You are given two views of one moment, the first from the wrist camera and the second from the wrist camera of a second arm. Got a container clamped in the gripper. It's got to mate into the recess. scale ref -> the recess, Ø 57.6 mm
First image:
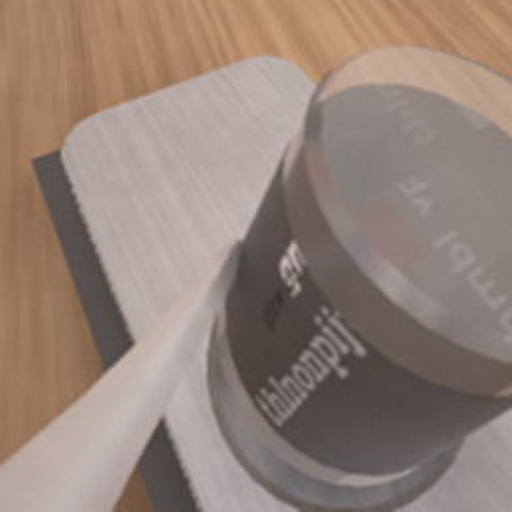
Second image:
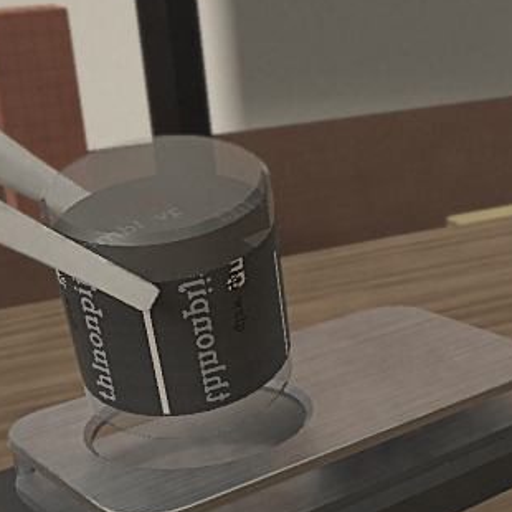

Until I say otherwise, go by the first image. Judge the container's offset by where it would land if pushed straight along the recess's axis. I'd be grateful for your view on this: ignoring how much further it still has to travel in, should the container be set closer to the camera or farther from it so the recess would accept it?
farther
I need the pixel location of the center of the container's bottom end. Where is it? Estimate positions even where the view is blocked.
[341, 328]
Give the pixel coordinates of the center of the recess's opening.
[343, 345]
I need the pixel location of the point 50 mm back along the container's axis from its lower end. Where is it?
[448, 200]
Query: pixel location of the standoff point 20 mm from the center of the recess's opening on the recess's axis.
[352, 304]
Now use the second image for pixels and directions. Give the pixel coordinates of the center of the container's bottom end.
[192, 378]
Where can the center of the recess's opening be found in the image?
[200, 418]
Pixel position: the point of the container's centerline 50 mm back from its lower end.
[162, 217]
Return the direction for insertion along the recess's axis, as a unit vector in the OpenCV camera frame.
[0.03, 0.94, 0.33]
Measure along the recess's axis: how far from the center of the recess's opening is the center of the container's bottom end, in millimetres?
11.2 mm
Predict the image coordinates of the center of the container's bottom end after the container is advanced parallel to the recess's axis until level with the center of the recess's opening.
[196, 416]
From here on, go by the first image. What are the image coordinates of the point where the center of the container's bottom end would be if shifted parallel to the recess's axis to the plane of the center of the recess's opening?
[337, 350]
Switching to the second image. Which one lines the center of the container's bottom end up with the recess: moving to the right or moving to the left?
Right
